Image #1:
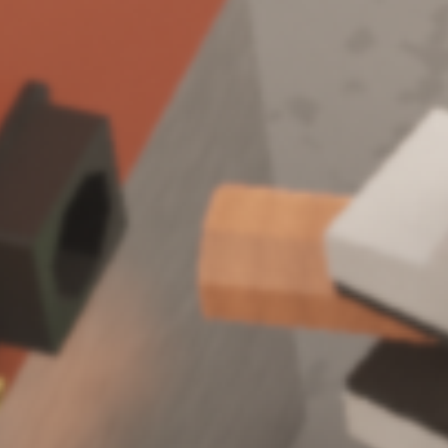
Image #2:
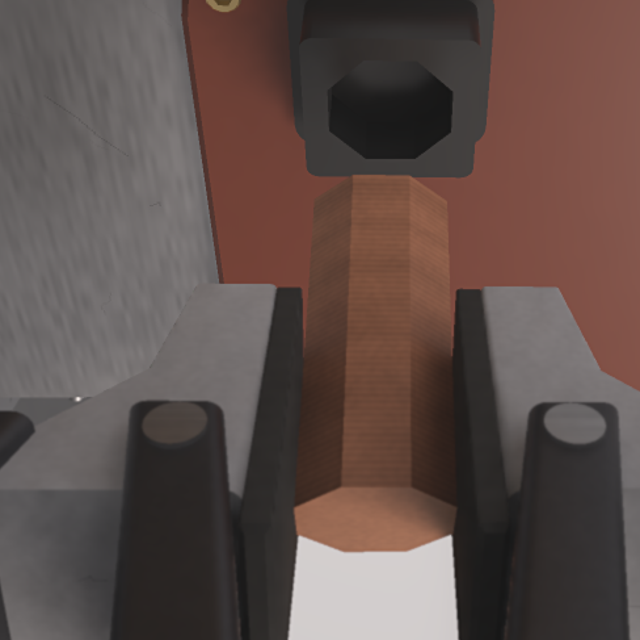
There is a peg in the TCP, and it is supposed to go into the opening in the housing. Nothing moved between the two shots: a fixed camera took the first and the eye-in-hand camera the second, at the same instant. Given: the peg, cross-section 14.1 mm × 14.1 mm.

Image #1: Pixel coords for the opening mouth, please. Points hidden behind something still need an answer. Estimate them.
(82, 236)

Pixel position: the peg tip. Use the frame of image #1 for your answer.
(216, 251)

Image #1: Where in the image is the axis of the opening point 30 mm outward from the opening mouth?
(336, 296)

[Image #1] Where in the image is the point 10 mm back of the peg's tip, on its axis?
(305, 260)

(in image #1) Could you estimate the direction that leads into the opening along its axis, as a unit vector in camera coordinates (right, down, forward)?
[-0.95, -0.18, 0.24]

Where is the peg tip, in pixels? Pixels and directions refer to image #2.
(380, 216)

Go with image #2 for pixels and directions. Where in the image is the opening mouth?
(390, 111)

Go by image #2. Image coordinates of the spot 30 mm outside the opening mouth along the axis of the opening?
(387, 304)

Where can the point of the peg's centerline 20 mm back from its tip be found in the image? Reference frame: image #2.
(378, 380)

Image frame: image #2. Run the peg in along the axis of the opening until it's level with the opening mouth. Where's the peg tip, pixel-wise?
(382, 131)

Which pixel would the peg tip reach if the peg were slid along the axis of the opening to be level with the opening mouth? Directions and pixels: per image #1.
(93, 222)

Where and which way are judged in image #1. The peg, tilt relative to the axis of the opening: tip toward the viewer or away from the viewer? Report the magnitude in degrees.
Toward, 5°

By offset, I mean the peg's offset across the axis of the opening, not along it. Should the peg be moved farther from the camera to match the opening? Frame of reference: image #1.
No

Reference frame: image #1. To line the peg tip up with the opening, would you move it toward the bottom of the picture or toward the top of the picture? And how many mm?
Down, 1.8 mm

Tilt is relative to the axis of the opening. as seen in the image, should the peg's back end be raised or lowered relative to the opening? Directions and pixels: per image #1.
it should be lowered.

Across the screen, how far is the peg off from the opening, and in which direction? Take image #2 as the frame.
0.9 mm to the left

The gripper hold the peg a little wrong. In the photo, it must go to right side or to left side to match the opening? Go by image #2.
Right side
